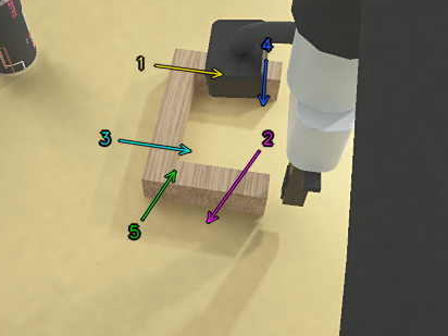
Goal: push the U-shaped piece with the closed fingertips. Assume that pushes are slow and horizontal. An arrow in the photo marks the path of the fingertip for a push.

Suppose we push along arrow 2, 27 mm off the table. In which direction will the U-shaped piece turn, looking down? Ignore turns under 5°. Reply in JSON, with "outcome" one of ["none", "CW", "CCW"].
{"outcome": "CW"}
